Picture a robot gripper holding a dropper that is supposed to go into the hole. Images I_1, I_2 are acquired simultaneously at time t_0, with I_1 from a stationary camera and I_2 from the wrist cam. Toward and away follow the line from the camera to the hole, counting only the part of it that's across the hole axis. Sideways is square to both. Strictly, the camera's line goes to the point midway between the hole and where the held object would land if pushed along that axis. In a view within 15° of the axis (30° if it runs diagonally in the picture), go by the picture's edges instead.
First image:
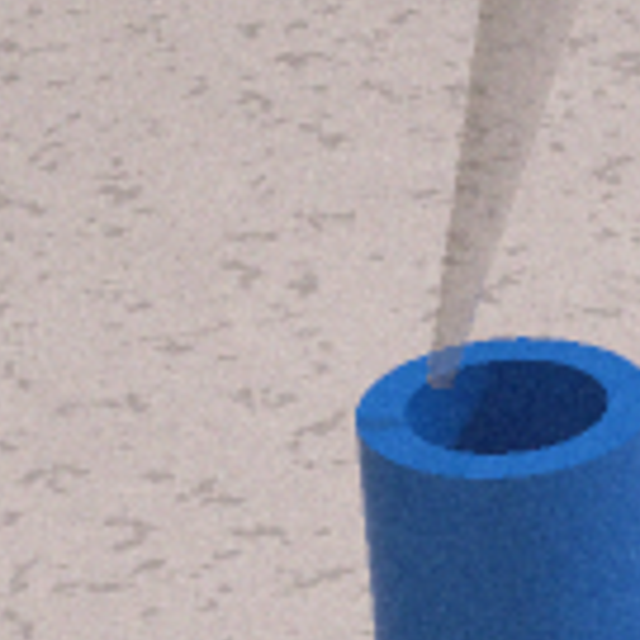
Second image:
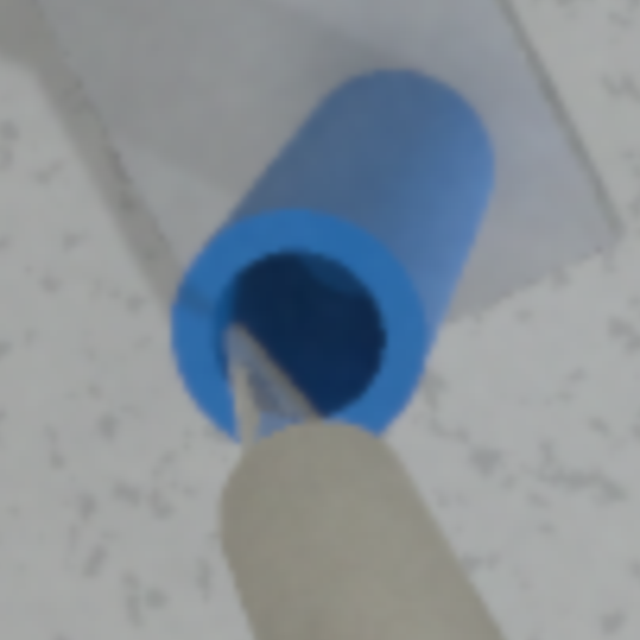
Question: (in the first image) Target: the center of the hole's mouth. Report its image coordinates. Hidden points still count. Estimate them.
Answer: [506, 405]

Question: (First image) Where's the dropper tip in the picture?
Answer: [438, 384]

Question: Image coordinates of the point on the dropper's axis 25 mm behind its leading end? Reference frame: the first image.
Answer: [507, 94]

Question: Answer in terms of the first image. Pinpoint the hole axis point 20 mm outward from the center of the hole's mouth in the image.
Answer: [489, 182]

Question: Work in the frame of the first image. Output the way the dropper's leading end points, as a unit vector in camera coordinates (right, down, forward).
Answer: [-0.24, 0.93, 0.26]

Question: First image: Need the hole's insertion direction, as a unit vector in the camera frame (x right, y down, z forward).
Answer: [0.04, 0.92, 0.40]

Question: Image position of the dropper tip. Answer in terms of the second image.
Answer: [235, 334]

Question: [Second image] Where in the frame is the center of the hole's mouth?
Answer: [297, 336]

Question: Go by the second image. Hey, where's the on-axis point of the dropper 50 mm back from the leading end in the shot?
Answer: [324, 530]

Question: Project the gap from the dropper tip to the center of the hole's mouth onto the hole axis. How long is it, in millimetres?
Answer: 3.2 mm

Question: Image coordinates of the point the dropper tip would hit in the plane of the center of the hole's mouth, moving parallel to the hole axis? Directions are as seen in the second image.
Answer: [241, 325]

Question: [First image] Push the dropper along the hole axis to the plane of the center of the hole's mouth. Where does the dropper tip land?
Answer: [441, 419]

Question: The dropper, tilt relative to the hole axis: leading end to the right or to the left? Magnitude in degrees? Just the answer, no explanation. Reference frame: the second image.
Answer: left, 16°
